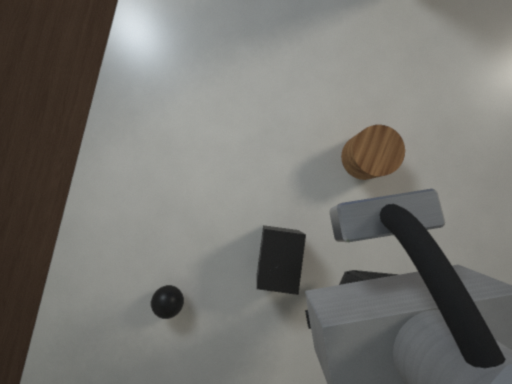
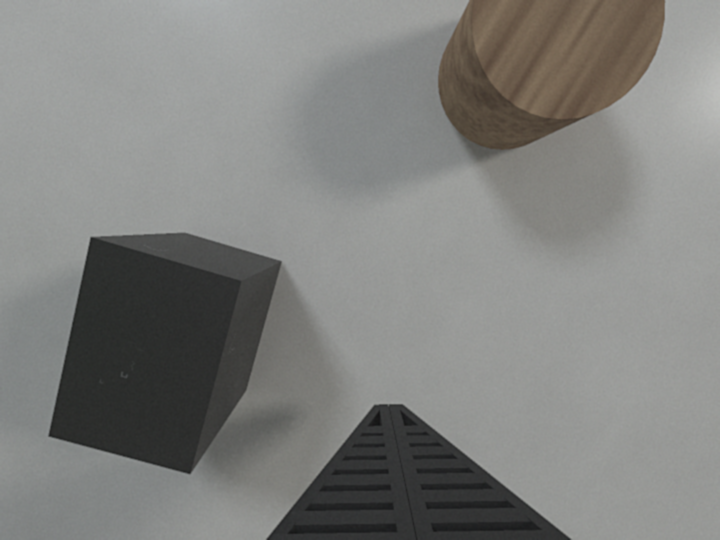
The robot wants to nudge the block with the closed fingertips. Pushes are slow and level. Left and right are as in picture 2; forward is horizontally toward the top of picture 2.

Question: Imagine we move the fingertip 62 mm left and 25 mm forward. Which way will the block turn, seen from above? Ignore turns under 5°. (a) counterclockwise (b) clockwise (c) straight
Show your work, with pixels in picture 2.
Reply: The push goes from (388, 412) to (203, 342).
In picture 2, it goes mostly left.
The center of mass is at (187, 332). Projected to the push's height, it's at (183, 334).
The push's line passes through the center of mass.
Pushing left, through the center of mass, slides it with almost no turn.
Answer: c

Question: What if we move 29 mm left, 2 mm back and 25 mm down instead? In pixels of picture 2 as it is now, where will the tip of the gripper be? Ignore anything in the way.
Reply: (313, 387)

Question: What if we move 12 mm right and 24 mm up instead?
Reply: (438, 457)

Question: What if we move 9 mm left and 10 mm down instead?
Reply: (360, 397)

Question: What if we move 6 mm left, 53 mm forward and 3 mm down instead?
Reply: (372, 257)

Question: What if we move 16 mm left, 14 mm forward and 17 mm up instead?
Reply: (337, 395)
